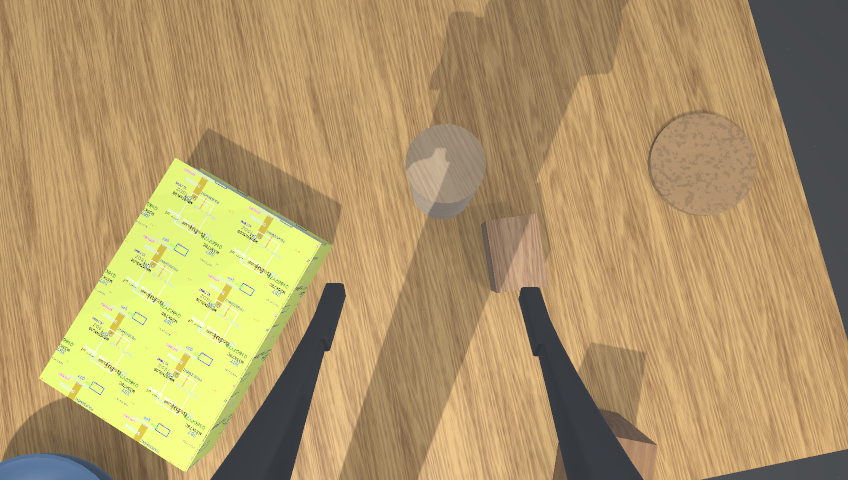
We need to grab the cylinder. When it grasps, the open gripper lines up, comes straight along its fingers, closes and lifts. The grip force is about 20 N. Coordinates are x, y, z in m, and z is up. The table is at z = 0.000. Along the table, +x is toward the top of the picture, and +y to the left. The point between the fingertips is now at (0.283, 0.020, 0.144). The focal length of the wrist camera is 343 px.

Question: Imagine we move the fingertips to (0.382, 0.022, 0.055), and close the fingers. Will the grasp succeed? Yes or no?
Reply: Yes

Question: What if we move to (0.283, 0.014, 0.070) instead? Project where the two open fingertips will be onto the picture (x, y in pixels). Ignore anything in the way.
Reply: (381, 280) and (499, 282)

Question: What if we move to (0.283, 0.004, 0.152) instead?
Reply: (375, 291) and (560, 295)

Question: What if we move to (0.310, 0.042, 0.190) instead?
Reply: (243, 217) and (483, 221)

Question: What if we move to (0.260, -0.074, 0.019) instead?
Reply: (499, 305) and (598, 307)

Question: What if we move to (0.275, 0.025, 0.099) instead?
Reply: (355, 296) and (491, 299)

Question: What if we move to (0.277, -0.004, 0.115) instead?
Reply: (401, 295) and (549, 299)

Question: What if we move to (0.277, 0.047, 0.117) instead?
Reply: (308, 295) and (455, 299)

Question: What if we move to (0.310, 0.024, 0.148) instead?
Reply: (335, 229) and (511, 231)
